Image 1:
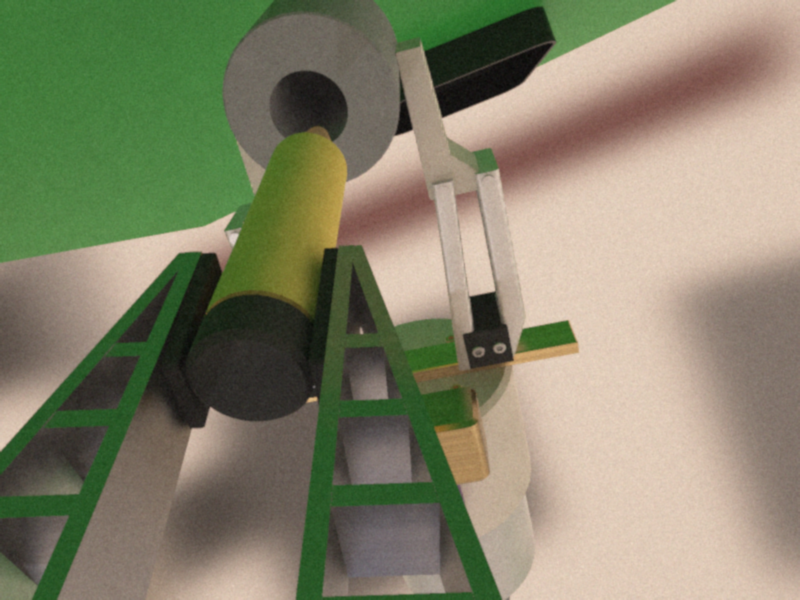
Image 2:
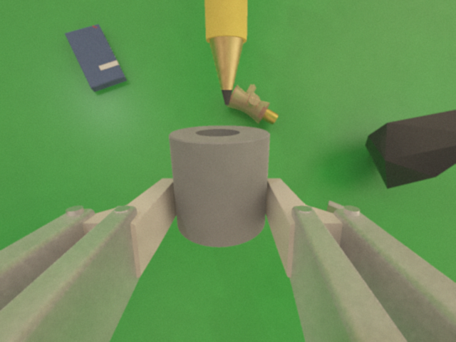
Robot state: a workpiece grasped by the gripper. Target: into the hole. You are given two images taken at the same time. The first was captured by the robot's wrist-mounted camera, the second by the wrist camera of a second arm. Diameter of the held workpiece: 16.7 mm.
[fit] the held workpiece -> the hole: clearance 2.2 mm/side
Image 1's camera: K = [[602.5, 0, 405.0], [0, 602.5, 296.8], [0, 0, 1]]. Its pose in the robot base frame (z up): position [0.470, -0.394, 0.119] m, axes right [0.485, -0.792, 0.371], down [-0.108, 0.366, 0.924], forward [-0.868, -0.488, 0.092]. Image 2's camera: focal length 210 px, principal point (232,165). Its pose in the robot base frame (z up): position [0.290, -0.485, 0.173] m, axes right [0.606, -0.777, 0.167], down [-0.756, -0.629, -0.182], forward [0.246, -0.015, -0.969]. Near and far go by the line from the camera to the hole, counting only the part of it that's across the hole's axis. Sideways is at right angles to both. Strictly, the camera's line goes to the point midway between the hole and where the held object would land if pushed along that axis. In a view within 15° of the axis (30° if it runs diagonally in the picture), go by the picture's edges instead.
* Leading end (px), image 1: (320,126)
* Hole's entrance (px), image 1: (308,110)
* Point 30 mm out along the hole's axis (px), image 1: (293,155)
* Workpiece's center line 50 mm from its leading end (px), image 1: (293,225)
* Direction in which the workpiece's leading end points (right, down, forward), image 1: [-0.01, -0.59, 0.81]
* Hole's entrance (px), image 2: (217,132)
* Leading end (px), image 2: (227,104)
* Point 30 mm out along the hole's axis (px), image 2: (216,62)
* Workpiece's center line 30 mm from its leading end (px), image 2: (226,28)
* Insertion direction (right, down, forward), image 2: [0.00, 0.95, 0.31]
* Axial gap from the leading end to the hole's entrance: 12.6 mm
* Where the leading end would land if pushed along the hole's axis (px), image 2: (227,132)
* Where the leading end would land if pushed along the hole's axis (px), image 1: (325,109)

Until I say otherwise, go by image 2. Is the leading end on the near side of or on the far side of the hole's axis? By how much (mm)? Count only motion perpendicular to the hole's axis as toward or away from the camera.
Near side, 1.1 mm

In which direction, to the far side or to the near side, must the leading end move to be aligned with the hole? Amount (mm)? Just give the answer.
Far side, 1.1 mm

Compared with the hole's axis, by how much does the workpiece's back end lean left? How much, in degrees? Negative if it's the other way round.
0
